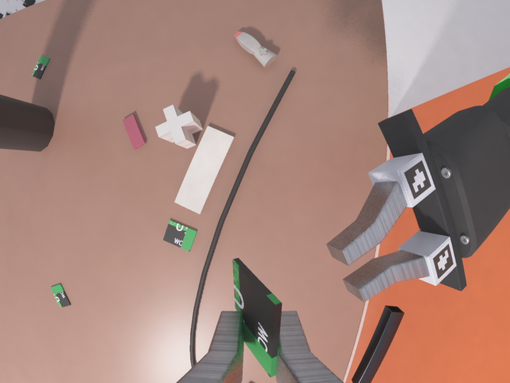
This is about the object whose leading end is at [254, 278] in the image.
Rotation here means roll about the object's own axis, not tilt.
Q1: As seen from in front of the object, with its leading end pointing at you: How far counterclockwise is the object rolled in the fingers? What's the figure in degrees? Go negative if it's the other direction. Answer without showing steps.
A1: 28.8
